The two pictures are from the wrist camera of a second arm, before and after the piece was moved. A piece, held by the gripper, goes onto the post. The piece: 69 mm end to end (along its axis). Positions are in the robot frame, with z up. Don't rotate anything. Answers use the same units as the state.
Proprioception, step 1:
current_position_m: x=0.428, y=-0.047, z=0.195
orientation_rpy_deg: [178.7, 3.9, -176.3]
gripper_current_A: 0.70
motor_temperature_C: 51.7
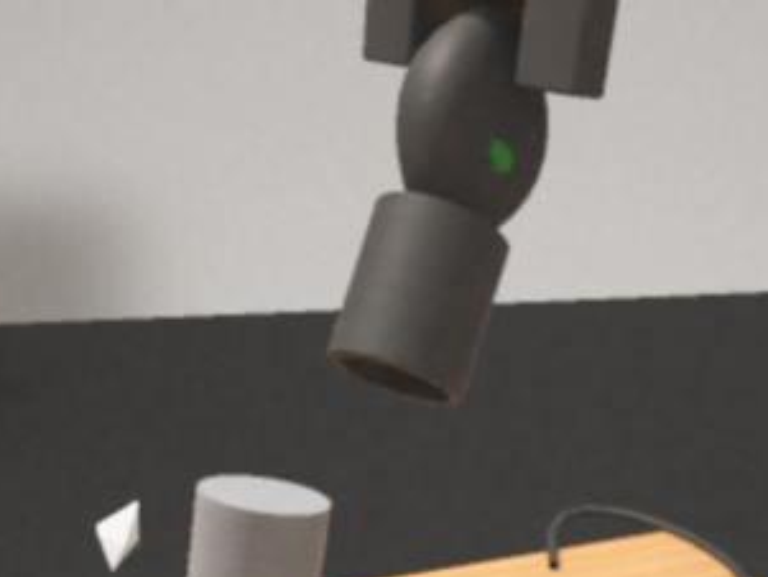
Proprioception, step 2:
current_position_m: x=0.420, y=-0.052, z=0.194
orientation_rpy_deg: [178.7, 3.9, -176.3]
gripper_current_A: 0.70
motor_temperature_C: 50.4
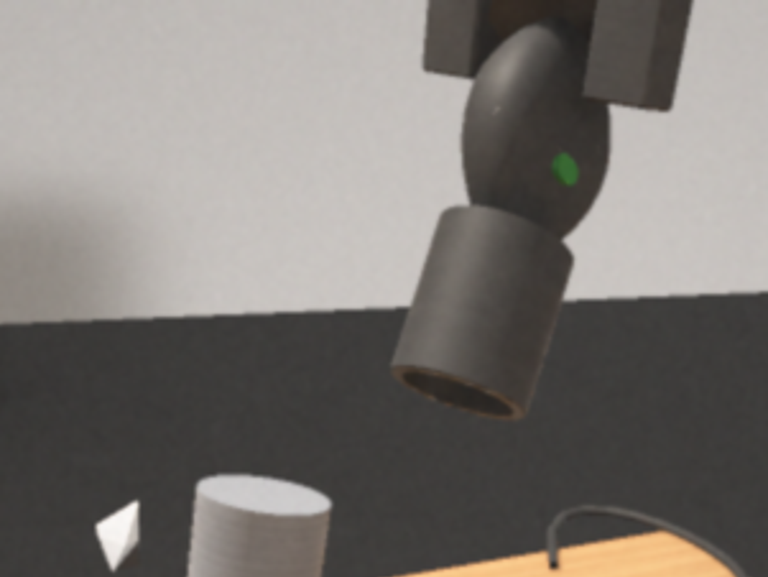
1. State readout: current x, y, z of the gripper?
x=0.420, y=-0.052, z=0.194

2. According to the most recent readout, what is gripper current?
0.70 A
